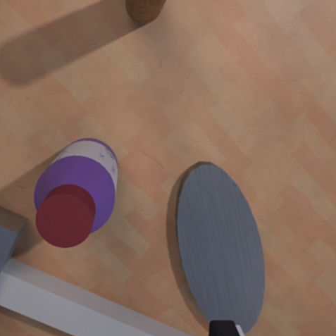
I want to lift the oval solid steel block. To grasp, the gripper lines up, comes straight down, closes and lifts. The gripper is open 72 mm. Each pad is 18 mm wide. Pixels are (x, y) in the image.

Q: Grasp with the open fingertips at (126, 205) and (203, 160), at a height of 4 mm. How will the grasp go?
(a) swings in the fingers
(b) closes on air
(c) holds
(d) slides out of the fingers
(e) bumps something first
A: e
